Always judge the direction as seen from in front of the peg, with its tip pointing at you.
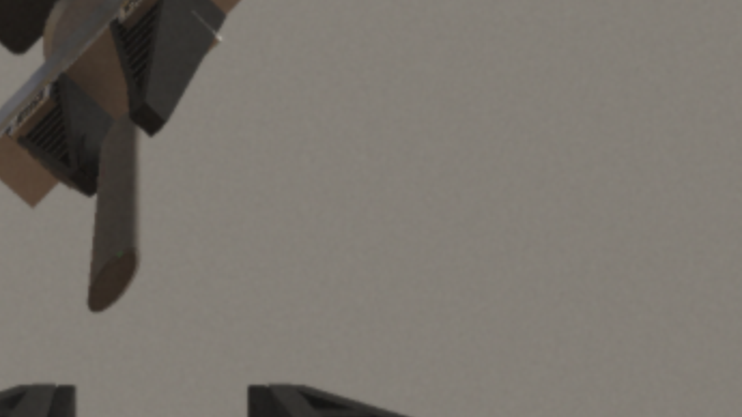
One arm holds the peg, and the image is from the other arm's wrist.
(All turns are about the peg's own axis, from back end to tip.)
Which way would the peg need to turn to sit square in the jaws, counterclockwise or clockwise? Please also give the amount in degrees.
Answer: Clockwise, 11.4°
